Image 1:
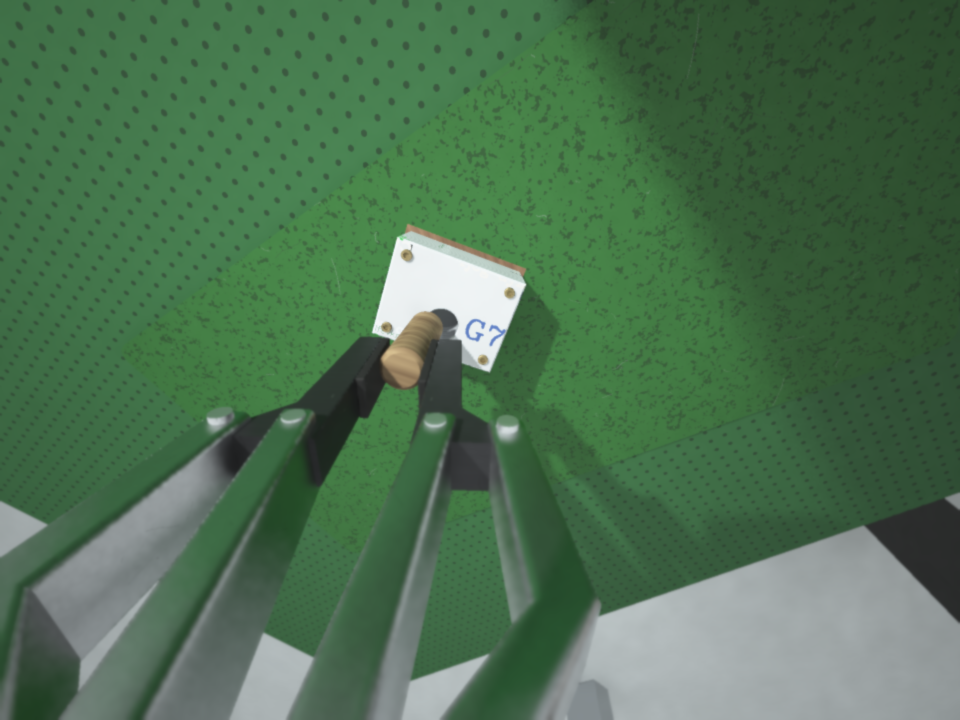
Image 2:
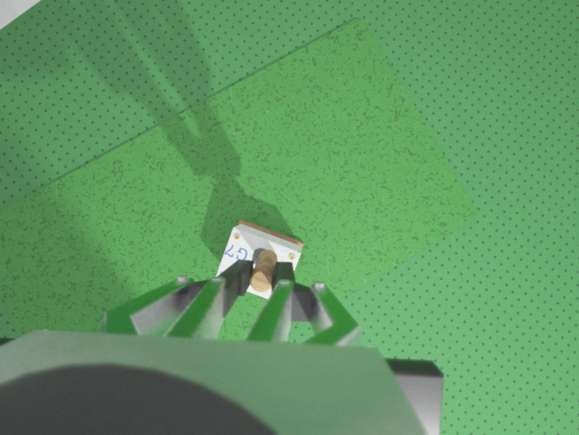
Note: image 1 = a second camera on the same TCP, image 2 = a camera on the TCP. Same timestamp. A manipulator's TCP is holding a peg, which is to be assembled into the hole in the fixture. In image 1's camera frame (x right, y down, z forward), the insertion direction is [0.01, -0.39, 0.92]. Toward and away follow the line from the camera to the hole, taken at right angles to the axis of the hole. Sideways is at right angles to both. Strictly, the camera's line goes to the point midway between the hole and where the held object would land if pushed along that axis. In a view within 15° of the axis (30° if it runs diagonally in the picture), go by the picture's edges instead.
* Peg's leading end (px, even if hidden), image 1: x=426, y=326
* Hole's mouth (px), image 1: x=441, y=325
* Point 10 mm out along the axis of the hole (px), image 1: x=439, y=332
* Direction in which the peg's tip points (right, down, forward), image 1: [0.02, -0.35, 0.94]
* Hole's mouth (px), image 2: x=260, y=257
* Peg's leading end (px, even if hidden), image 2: x=268, y=258
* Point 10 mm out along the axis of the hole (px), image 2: x=259, y=260
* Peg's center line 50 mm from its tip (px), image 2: x=261, y=280
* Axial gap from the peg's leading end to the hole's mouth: 2.3 mm
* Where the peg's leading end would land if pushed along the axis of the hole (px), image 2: x=268, y=257
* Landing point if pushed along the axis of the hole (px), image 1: x=427, y=324
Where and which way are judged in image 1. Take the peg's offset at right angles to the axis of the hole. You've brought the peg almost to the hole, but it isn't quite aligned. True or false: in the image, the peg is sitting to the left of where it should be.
True
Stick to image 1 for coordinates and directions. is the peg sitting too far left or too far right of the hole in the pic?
too far left
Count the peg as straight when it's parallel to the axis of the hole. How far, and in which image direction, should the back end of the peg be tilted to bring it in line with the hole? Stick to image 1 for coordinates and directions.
2° to the right
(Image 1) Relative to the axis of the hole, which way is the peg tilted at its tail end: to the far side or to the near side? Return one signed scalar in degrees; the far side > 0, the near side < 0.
-2
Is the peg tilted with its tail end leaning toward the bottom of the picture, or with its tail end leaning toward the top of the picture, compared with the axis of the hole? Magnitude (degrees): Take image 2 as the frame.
Down, 3°
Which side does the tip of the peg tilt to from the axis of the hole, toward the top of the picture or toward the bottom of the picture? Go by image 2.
Up
